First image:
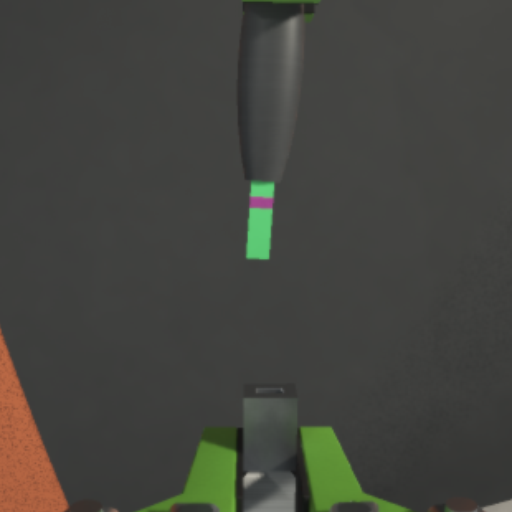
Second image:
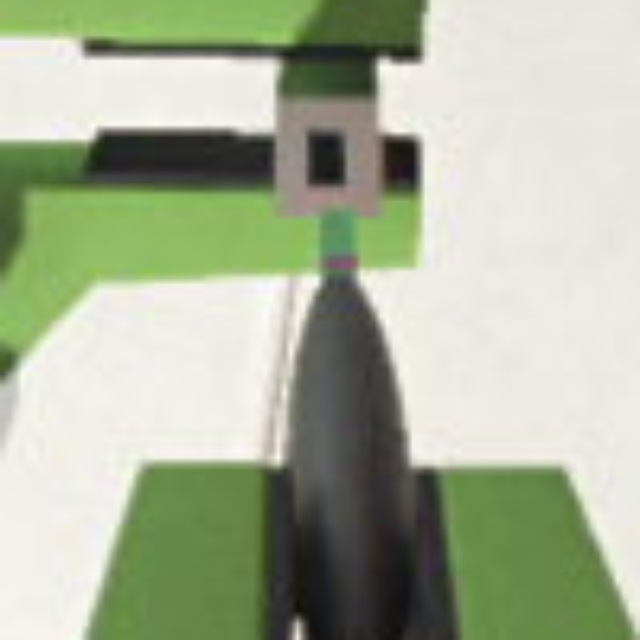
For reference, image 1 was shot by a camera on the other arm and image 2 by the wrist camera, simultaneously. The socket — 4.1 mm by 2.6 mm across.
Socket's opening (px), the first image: (269, 390)
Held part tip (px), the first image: (257, 257)
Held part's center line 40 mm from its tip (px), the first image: (274, 11)
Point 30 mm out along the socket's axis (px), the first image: (271, 210)
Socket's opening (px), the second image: (328, 158)
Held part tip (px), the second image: (335, 232)
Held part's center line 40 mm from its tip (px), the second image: (350, 551)
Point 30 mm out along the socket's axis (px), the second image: (335, 307)
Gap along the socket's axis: 0.022 m
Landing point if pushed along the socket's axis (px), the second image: (330, 129)
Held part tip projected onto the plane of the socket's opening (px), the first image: (257, 390)
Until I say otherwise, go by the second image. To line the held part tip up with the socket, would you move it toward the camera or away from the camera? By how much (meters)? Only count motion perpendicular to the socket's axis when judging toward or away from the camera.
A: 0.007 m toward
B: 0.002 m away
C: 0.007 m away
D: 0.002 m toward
B
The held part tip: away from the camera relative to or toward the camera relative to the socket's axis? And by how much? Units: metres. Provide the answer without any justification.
Toward, 0.002 m
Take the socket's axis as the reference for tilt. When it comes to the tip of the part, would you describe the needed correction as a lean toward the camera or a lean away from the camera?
Away
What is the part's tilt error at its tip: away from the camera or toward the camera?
The tip is off by 4° toward the camera.
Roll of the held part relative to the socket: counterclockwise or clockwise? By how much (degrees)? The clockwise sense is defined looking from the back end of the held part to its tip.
Can't tell exactly from this view: somewhere between 4° clockwise and 26° counterclockwise. A closer look or another angle would help.
